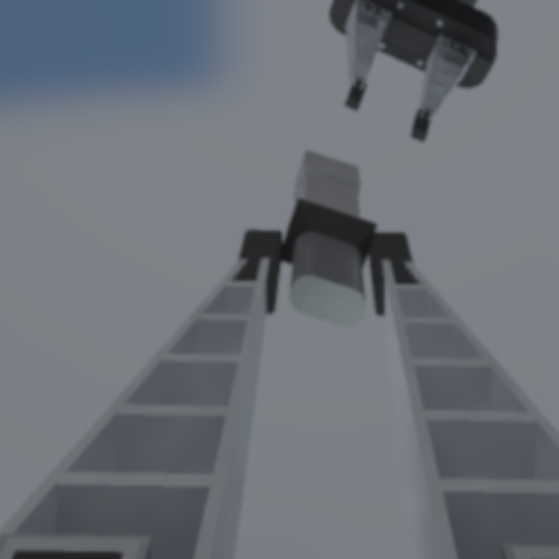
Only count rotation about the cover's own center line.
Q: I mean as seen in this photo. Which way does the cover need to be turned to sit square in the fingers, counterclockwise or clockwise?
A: counterclockwise

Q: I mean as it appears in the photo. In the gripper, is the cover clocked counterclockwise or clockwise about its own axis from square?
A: clockwise

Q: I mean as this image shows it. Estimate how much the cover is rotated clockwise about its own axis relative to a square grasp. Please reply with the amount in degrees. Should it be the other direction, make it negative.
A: 17

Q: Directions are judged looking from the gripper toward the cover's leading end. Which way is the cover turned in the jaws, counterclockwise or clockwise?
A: clockwise
